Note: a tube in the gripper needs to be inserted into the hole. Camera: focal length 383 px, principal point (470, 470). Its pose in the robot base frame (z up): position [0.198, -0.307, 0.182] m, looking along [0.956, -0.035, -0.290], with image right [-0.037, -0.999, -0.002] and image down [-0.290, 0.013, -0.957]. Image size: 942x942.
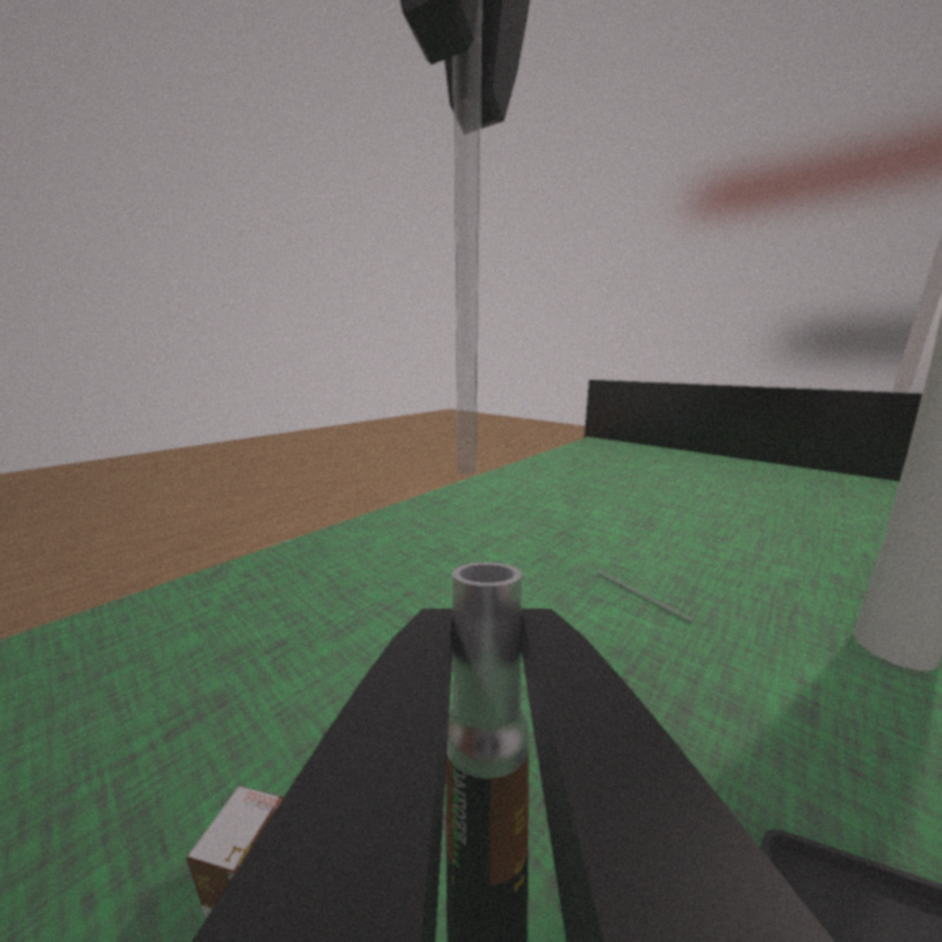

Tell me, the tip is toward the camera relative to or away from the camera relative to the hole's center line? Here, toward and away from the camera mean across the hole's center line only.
away
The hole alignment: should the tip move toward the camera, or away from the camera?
toward
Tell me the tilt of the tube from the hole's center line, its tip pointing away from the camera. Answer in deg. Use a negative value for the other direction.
19.1
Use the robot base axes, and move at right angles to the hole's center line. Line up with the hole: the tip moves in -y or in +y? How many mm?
-y, 4 mm
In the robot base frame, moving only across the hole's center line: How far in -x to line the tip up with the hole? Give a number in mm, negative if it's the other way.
11
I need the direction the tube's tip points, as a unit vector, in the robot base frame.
[0.11, 0.00, -0.99]
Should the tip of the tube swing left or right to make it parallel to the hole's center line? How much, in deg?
right, 0.7°
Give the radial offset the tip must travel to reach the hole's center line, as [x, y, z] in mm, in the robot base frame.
[-11.0, -4.2, 2.5]
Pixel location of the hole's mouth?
(486, 573)
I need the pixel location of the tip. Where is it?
(466, 471)
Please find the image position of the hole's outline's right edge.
(514, 573)
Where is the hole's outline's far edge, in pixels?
(486, 564)
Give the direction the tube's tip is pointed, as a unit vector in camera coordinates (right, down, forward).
[-0.01, 0.92, 0.39]
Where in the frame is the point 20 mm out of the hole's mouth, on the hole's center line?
(486, 484)
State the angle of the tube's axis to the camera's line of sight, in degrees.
66.9°
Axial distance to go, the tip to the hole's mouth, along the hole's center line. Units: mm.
22 mm
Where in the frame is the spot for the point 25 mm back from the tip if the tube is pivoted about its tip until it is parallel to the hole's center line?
(466, 369)
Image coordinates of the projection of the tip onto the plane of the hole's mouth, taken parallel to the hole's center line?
(467, 558)
